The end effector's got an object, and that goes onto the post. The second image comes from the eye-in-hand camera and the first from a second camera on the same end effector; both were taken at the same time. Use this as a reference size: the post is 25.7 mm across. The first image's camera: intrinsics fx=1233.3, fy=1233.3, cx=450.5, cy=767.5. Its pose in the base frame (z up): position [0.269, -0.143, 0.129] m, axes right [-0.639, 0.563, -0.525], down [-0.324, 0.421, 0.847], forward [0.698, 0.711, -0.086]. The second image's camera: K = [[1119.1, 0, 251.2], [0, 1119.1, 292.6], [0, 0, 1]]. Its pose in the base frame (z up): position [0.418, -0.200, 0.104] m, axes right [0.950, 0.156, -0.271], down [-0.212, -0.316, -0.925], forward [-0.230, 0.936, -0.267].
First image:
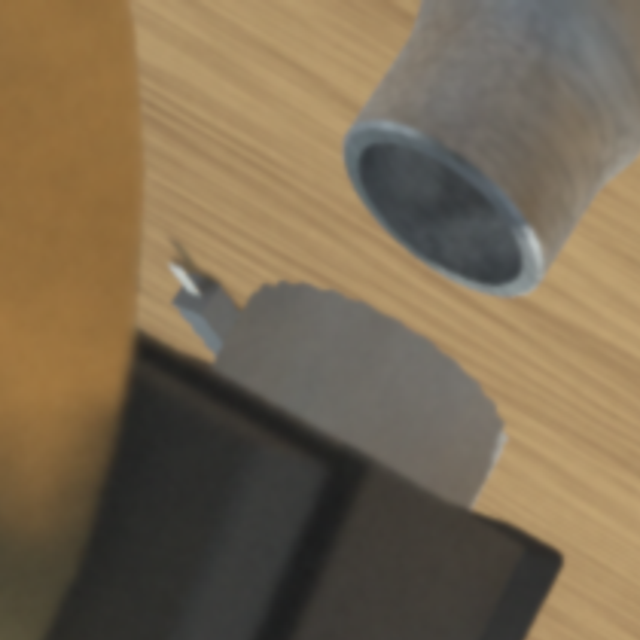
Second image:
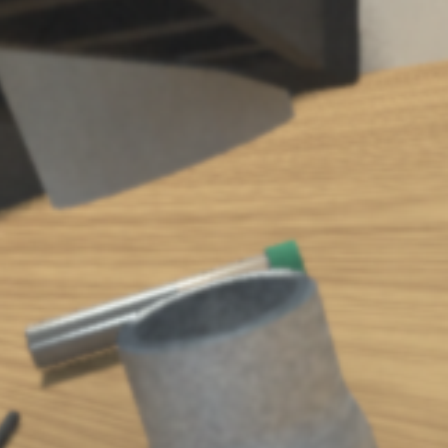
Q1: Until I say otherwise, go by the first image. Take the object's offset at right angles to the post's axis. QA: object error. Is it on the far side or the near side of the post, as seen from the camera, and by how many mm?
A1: Far side, 1.6 mm
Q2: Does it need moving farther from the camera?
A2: No.
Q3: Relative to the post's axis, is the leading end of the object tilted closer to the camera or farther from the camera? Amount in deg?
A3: Farther, 3 degrees
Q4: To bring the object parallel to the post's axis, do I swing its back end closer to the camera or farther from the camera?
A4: Farther
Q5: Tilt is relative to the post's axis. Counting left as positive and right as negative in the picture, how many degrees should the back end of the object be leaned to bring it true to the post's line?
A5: 4°
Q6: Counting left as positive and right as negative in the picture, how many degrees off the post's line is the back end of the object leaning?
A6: -4°
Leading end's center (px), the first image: (377, 377)
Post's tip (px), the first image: (440, 218)
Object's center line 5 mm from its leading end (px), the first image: (356, 416)
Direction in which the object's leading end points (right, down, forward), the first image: [0.45, -0.89, 0.13]
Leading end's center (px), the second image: (174, 161)
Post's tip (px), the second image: (214, 306)
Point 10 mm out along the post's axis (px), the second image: (191, 229)
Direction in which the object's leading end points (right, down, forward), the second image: [0.35, 0.91, 0.22]
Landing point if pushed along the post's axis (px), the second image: (215, 297)
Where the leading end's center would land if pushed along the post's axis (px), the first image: (463, 244)
